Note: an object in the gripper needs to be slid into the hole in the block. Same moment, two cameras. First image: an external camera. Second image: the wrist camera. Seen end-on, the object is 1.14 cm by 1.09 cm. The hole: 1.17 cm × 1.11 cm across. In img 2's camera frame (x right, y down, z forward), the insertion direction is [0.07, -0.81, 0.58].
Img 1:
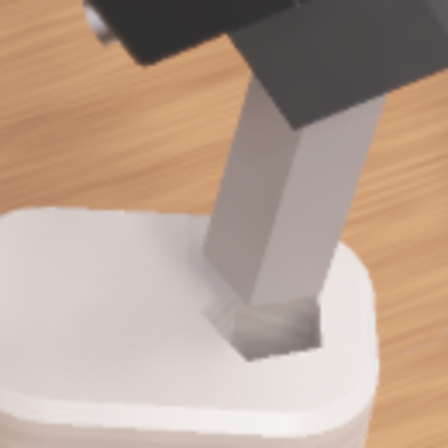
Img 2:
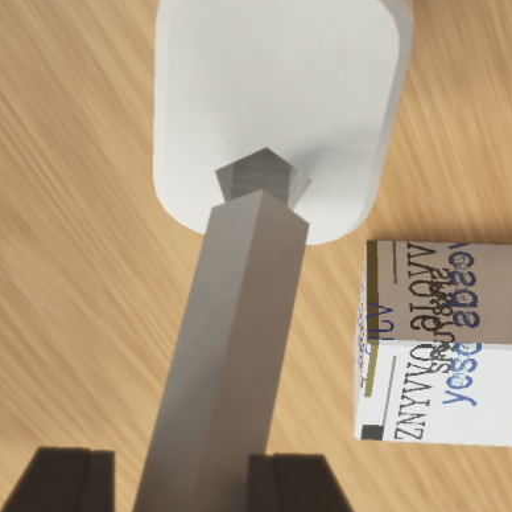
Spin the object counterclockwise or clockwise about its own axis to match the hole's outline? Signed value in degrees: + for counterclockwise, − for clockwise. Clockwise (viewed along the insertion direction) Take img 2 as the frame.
-1
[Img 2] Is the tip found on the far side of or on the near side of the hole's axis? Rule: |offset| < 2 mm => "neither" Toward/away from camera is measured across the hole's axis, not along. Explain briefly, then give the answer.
Img 2: tip at (260, 223), hole at (261, 187)
Img 1: tip at (265, 261), hole at (266, 316)
Let g be the gap along the axis, d the offset away from img 2's camera, and s the offset to the right in img 2
s ≈ 0.1 mm
In img 2 it looks 4.1 mm out along the axis: 0.66 g + 0.75 d = 4.1
In img 1 it looks -0.9 mm across the axis (right is positive): 0.98 d - 0.2 s = -0.9
Solving: g = 7.2 mm, d = -0.9 mm
Answer: neither
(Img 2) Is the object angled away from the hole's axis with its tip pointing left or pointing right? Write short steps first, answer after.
Tip at (260, 223)
30 mm back along its center line: (211, 439)
If it were straight, that would be at (245, 434)
The difference has a component of 33.7 px left
At about 9.94 px/mm, that's 33.7 / 9.94 = 3.4 mm
Its rear end leans asin(3.4 / 30) = 7° that way, so its tip points right
Answer: Right
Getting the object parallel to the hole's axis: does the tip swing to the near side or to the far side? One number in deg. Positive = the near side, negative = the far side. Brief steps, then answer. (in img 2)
If it were straight, the object would be seen about 43° from end-on
It's seen about 47° from end-on
Its rear end leans 47 - 43 = 4° to the far side, so its tip points to the near side
Answer: -4
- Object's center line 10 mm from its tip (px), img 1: (286, 193)
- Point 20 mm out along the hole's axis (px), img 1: (292, 162)
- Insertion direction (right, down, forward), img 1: [-0.01, 0.68, 0.73]
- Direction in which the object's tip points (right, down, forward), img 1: [-0.06, 0.59, 0.80]
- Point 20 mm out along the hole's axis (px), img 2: (252, 311)
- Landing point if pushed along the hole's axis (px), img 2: (263, 182)
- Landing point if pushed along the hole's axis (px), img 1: (256, 314)
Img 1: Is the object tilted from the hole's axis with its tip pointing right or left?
Left
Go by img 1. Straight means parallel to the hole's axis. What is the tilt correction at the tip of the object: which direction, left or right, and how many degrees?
Right, 5°
